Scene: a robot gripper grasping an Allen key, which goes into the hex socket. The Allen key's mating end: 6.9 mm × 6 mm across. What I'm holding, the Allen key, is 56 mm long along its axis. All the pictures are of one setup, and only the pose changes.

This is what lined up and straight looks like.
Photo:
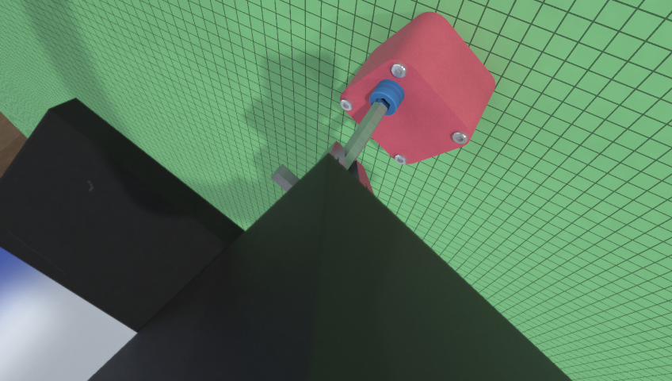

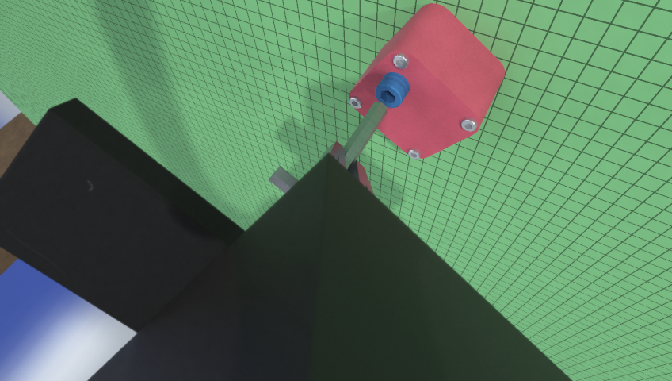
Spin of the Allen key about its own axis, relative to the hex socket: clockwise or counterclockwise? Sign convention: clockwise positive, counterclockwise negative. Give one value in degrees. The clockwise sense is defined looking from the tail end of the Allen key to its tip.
0.0
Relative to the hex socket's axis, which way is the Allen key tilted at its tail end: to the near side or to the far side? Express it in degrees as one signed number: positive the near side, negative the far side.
-0.1

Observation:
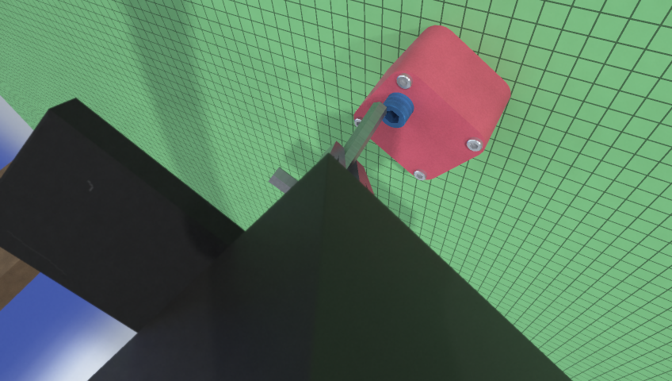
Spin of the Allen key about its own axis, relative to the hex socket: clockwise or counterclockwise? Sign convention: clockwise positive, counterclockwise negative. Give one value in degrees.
-1.2
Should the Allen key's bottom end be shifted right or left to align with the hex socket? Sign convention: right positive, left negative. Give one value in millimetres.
6.0
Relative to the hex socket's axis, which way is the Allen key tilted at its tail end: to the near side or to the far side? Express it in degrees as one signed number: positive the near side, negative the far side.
-1.3

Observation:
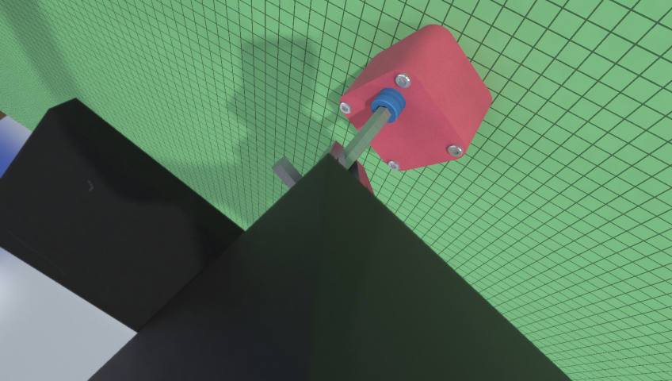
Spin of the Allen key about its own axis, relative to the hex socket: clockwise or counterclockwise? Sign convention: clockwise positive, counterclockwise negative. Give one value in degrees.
0.8
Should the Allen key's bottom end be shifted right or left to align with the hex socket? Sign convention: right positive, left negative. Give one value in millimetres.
-0.5
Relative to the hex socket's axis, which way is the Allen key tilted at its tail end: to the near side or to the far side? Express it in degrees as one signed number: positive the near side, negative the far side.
1.2

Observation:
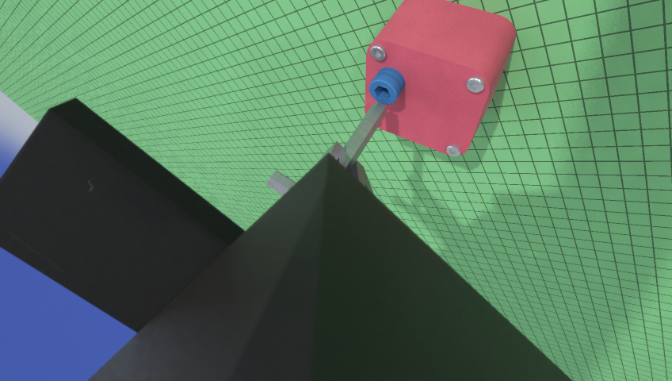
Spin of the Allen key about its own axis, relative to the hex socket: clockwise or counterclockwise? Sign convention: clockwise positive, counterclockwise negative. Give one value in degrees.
16.0
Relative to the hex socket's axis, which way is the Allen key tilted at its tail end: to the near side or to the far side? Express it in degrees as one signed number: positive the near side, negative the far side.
0.0
